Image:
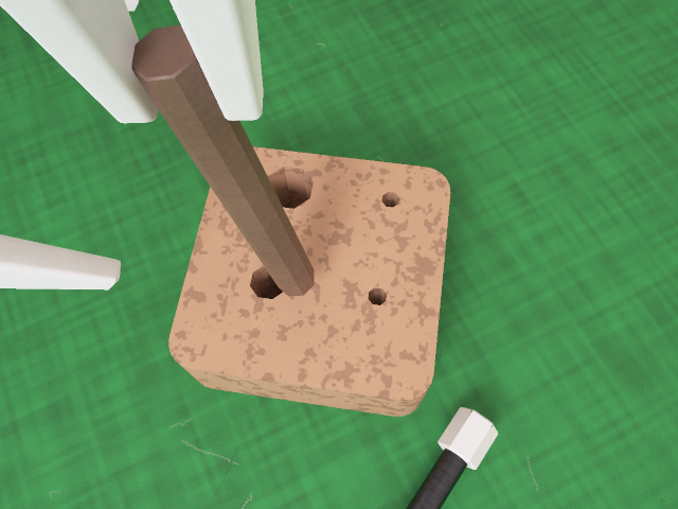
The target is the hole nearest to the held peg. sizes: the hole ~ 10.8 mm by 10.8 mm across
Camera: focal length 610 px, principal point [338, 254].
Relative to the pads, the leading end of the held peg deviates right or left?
right
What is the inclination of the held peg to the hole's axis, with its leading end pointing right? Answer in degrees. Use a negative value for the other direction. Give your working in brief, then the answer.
Leading end at [296, 279]
50 mm back along its center line: [245, 191]
If it were straight, that would be at [275, 193]
The difference has a component of 28.3 px left
At about 4.69 px/mm, that's 28.3 / 4.69 = 6.0 mm
Its back end leans asin(6.0 / 50) = 7° that way, so its leading end points right
=> 7
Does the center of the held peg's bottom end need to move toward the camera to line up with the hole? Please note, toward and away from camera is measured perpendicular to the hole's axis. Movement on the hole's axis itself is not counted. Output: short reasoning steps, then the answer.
Leading end at [296, 279], hole at [268, 281]
Gap along the axis ≈ 7.9 mm
Pushed straight in, it lands at [298, 288]
Its miss has a component of 15.9 px toward the camera
Scale that way ≈ 3.08 px/mm
Offset = 15.9 / 3.08 = 5.2 mm
=> no
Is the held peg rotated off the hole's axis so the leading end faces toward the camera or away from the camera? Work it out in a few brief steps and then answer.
If it were straight, the held peg would be seen about 22° from end-on
It's seen about 26° from end-on
Its back end leans 26 - 22 = 4° away from the camera, so its leading end points toward the camera
=> toward
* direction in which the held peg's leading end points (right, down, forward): [0.16, 0.41, 0.90]
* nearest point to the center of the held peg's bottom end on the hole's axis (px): [265, 271]
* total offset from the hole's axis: 9.5 mm
